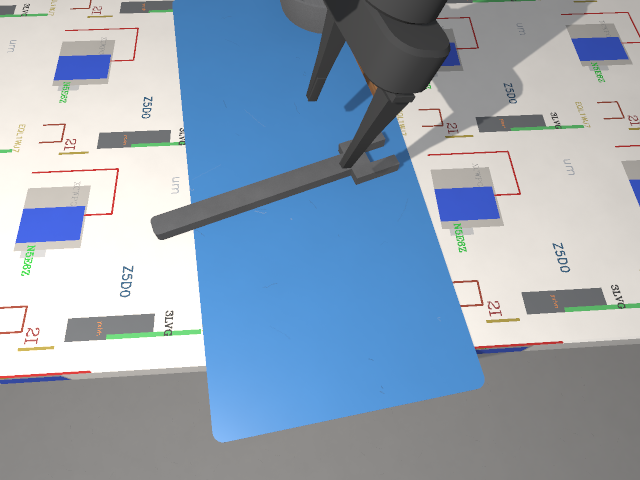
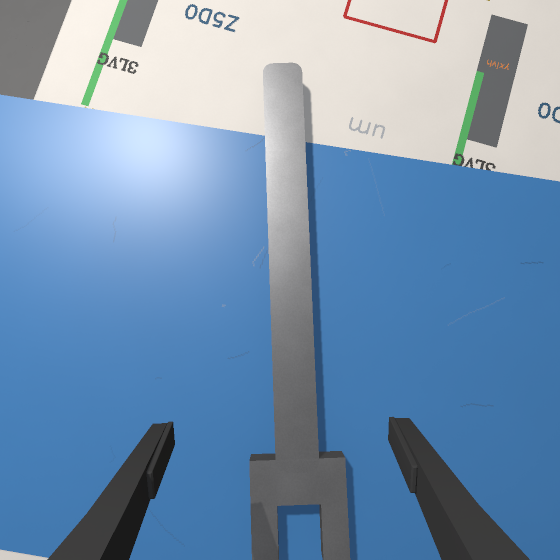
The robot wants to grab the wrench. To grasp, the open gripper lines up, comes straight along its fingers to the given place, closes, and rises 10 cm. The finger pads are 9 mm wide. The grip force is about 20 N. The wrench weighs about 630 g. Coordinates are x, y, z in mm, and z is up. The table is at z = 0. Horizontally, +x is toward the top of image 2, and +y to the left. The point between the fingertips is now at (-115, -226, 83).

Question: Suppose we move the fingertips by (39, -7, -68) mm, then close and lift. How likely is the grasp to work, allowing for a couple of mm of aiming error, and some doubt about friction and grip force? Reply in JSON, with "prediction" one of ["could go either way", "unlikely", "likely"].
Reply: {"prediction": "could go either way"}

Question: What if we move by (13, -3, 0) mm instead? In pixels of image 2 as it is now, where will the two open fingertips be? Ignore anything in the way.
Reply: (184, 395) and (395, 390)

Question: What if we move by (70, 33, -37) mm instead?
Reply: (123, 253) and (289, 249)

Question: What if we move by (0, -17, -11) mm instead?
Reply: (227, 426) and (428, 422)

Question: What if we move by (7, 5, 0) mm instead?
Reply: (159, 411) and (372, 406)

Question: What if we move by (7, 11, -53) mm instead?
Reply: (178, 392) and (337, 389)

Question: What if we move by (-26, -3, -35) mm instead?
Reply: (200, 480) and (377, 476)

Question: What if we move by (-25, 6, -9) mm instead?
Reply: (162, 499) and (368, 495)
